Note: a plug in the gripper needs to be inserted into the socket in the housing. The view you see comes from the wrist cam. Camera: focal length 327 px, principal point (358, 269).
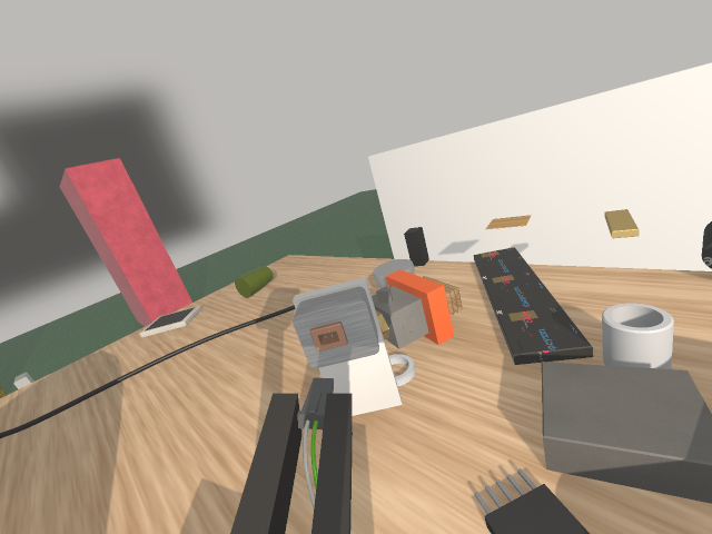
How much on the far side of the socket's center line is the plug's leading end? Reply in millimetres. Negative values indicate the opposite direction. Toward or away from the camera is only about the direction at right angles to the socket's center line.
13
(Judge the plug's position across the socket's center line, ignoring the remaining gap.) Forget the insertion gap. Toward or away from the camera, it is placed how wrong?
Too far away from the camera
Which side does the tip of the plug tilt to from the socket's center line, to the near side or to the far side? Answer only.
Far side
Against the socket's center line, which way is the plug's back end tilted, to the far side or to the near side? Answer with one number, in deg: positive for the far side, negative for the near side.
-6
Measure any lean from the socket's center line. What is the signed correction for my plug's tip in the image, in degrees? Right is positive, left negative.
-5°
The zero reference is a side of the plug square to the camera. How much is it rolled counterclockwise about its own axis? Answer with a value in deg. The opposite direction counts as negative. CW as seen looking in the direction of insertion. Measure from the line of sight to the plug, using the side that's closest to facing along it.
16
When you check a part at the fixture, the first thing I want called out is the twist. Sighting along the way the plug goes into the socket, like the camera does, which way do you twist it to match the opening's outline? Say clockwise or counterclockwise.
counterclockwise
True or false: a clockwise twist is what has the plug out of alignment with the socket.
True
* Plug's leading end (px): (323, 383)
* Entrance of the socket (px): (328, 338)
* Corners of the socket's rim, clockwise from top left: (317, 335), (336, 330), (340, 341), (321, 345)
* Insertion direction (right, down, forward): [0.00, -0.34, 0.94]
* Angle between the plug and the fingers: 13°
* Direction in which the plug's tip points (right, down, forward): [0.07, -0.23, 0.97]
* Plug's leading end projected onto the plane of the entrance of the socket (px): (326, 361)
